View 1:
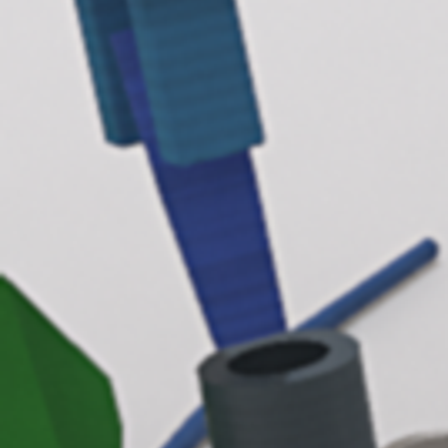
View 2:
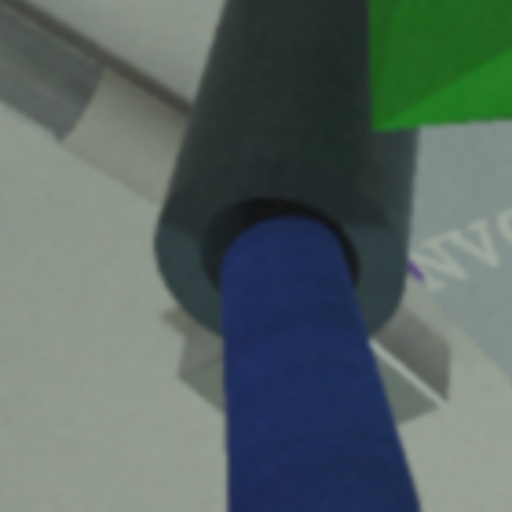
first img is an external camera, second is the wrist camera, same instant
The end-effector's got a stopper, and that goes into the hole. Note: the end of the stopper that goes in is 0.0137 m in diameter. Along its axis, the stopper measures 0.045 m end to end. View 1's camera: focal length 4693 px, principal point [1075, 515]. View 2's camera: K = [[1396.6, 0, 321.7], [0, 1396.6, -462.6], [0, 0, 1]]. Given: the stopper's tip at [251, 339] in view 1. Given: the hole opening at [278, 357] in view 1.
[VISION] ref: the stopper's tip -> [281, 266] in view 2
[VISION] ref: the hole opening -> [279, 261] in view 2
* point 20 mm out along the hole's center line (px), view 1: [253, 220]
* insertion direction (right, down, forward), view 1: [0.11, 0.92, 0.37]
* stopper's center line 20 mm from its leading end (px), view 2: [319, 490]
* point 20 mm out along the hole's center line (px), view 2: [236, 478]
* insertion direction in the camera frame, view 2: [0.13, -0.33, 0.93]
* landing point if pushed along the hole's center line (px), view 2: [287, 235]
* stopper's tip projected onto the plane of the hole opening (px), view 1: [255, 361]

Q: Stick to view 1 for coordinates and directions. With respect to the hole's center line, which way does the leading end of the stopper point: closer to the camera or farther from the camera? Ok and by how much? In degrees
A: closer, 16 degrees

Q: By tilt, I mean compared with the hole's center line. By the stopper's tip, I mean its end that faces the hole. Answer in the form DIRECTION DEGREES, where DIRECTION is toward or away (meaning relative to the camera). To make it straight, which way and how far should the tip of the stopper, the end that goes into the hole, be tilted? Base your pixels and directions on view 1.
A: away 16

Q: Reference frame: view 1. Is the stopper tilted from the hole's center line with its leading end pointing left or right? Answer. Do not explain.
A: right

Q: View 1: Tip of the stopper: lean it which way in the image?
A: Left

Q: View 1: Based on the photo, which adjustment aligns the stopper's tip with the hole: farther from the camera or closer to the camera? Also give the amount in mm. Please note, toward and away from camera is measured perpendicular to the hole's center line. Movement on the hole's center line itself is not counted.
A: 0 mm

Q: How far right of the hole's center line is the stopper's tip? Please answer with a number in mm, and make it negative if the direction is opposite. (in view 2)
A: 0

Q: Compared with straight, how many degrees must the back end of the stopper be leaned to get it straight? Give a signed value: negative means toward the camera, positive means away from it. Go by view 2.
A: +3°
